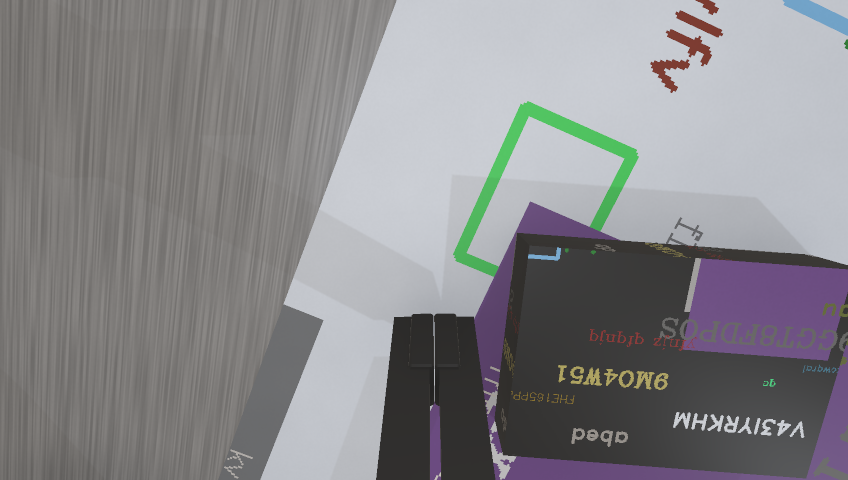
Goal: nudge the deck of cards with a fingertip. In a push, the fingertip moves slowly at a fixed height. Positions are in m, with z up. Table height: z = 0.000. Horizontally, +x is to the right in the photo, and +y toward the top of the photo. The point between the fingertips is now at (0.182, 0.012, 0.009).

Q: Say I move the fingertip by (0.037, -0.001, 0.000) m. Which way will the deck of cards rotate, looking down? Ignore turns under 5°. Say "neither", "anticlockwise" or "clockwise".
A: neither

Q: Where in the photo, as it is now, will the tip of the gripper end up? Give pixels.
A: (552, 337)

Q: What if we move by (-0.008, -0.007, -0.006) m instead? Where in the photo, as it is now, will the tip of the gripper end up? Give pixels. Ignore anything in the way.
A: (410, 345)
